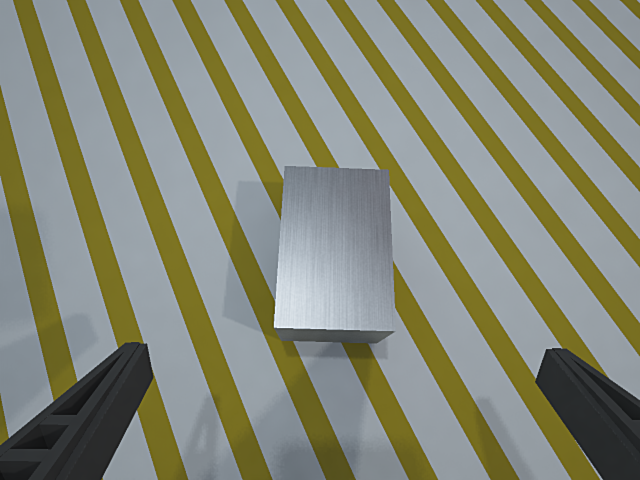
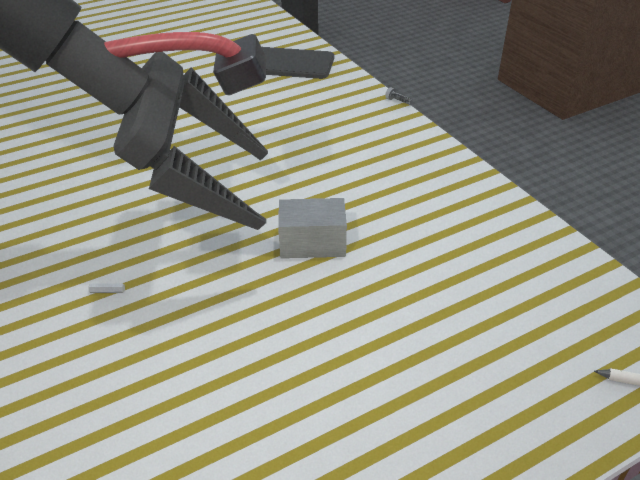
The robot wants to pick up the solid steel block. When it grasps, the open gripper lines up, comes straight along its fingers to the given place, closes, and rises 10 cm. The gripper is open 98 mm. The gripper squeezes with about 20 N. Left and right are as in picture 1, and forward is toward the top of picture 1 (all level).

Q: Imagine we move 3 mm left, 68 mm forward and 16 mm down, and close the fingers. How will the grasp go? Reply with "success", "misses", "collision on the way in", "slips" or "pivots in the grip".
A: misses

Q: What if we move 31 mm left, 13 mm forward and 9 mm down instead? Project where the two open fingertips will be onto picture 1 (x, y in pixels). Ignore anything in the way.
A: (58, 311) and (406, 317)

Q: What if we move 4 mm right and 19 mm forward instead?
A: (176, 285) and (538, 291)

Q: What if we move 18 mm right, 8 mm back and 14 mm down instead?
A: (231, 395) and (581, 399)

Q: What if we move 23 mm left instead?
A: (56, 359) and (449, 364)

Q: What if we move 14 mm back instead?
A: (141, 422) and (551, 426)

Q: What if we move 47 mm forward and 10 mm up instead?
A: (164, 173) and (525, 182)
